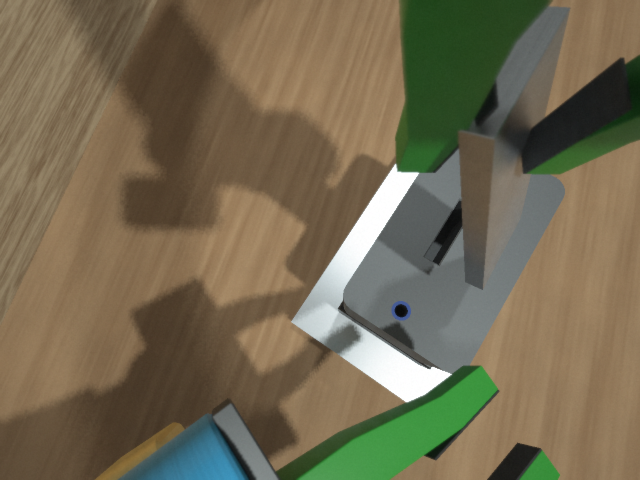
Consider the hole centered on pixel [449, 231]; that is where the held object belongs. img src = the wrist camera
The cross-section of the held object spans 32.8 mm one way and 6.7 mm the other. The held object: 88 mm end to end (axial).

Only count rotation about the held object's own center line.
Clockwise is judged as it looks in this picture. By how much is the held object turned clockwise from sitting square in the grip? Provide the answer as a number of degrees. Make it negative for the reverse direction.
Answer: 35.0

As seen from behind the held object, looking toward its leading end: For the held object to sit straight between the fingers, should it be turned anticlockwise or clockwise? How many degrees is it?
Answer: Anticlockwise, 35.0 degrees

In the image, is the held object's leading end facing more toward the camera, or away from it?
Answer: Away
